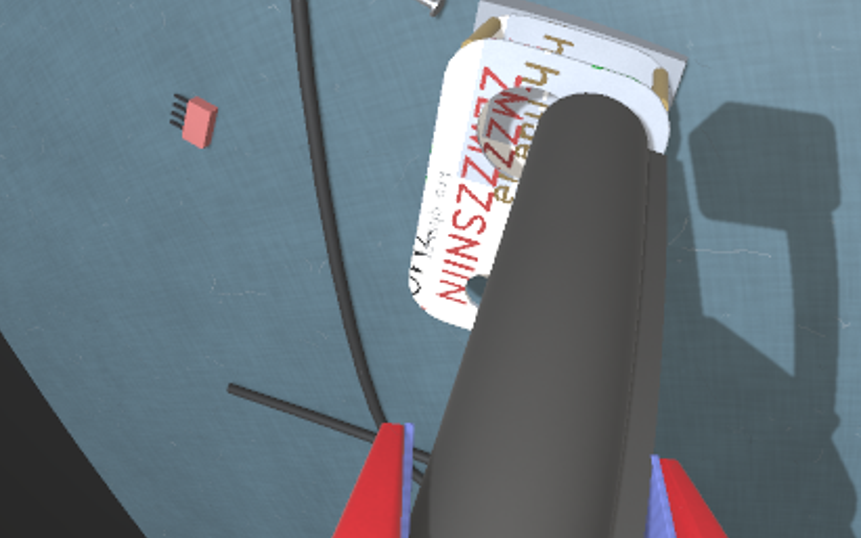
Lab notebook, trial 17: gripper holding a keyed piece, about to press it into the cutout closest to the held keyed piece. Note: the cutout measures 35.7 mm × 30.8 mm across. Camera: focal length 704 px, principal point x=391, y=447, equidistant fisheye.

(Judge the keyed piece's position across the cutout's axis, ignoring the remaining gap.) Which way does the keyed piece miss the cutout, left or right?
right

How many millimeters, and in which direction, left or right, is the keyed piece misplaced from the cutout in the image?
16.9 mm, right

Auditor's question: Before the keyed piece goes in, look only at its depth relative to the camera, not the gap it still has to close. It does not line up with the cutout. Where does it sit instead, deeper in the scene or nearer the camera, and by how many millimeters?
Nearer the camera, 10.4 mm

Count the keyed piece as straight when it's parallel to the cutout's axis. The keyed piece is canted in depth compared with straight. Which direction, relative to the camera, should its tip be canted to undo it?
Away from the camera

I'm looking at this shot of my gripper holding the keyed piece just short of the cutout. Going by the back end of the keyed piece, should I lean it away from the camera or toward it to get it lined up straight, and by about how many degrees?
Toward the camera, 6°

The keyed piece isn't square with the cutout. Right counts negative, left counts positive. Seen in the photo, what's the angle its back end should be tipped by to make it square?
3°

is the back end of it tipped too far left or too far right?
right

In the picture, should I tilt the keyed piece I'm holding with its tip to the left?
No
